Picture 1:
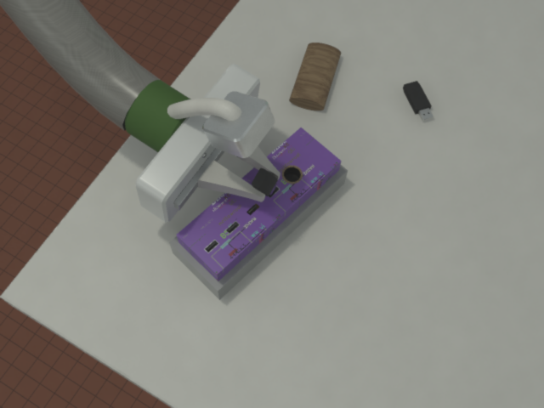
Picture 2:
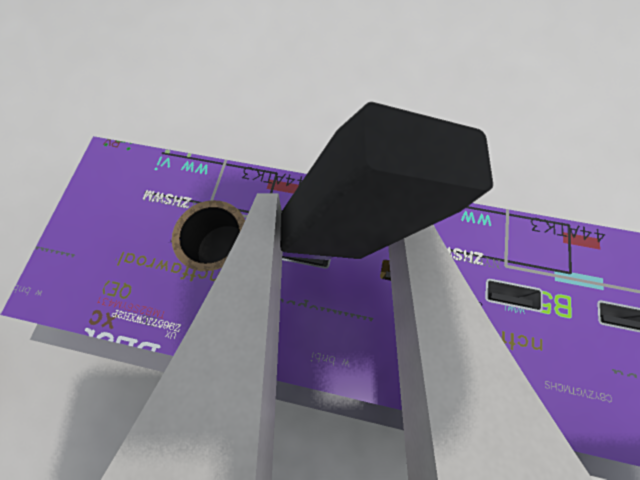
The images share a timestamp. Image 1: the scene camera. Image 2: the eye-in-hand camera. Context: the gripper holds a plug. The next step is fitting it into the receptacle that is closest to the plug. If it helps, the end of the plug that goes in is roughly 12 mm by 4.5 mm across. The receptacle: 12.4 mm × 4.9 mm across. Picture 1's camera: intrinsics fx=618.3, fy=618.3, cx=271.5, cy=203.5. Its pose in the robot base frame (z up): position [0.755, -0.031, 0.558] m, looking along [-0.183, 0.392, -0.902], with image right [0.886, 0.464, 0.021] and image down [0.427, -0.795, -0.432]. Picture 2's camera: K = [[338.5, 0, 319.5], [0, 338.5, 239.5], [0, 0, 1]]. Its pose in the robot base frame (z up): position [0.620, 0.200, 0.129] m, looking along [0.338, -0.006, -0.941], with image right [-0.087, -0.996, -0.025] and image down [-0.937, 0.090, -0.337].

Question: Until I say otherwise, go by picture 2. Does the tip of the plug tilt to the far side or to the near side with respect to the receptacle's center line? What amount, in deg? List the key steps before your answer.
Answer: Tip at (305, 249)
30 mm back along its center line: (361, 204)
If it were straight, that would be at (292, 188)
The difference has a component of 23.8 px to the near side
At about 5.81 px/mm, that's 23.8 / 5.81 = 4.1 mm
Its upper end leans asin(4.1 / 30) = 8° that way, so its tip points to the far side
Answer: 8 degrees to the far side

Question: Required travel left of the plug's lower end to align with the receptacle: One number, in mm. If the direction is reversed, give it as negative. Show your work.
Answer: Tip at (305, 249), receptacle at (305, 253)
Gap along the axis ≈ 6.0 mm
Pushed straight in, it lands at (306, 256)
Its miss has a component of 1.0 px right
Scale that way ≈ 3.94 px/mm
Offset = 1.0 / 3.94 = 0.3 mm
Answer: 0.3

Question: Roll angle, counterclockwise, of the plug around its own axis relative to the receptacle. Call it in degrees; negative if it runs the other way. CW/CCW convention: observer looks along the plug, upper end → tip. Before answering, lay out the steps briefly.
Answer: Across its tip, its midline runs from (305, 258) to (305, 239)
Matched to the receptacle, that would run from (303, 257) to (307, 240)
So it's rolled about 12° counterclockwise
Answer: 12

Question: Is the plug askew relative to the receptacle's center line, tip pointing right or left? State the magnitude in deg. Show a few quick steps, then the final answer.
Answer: Tip at (305, 249)
30 mm back along its center line: (361, 204)
If it were straight, that would be at (292, 188)
The difference has a component of 64.1 px right
At about 6.42 px/mm, that's 64.1 / 6.42 = 10.0 mm
Its upper end leans asin(10.0 / 30) = 19° that way, so its tip points left
Answer: 19 degrees left

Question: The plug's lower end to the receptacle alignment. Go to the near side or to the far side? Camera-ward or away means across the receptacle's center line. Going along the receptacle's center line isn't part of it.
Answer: Far side

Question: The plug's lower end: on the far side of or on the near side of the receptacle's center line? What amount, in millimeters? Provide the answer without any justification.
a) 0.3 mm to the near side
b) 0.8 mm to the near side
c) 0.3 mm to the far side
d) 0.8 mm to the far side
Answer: b
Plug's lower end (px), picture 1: (272, 188)
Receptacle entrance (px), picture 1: (273, 191)
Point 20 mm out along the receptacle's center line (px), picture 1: (273, 181)
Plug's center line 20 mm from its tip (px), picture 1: (267, 184)
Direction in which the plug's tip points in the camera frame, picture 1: [0.22, 0.17, 0.96]
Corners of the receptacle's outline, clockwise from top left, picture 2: (284, 240), (331, 249), (327, 267), (279, 257)
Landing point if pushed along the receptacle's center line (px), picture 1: (272, 191)

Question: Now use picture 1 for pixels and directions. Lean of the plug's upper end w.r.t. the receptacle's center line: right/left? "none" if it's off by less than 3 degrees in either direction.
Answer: Left

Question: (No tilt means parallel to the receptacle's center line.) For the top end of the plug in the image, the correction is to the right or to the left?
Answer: right
